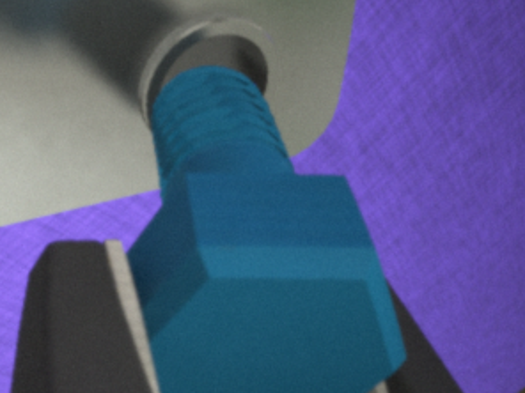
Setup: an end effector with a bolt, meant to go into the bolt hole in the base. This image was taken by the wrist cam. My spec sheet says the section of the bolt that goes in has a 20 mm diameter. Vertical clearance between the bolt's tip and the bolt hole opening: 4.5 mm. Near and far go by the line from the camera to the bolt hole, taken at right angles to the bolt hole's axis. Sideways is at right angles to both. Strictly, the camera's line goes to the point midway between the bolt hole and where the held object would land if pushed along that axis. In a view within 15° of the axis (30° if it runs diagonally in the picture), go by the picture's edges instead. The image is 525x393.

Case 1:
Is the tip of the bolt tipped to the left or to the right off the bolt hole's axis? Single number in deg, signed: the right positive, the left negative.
11

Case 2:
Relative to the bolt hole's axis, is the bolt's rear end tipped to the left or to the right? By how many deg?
11° left

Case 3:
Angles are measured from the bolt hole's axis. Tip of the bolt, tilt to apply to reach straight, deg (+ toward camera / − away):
16°

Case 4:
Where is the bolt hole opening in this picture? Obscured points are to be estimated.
(215, 90)

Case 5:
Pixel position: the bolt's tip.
(209, 118)

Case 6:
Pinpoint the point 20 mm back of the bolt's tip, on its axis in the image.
(230, 195)

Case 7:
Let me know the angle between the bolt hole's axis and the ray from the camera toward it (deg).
45

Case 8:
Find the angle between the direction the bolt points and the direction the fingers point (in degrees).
24

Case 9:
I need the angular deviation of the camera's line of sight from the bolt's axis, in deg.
32

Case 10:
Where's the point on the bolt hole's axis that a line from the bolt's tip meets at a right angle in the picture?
(228, 106)

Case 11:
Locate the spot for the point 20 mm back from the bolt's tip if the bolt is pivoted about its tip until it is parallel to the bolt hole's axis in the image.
(269, 204)

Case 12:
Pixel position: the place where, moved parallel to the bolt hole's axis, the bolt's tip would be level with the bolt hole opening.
(197, 101)
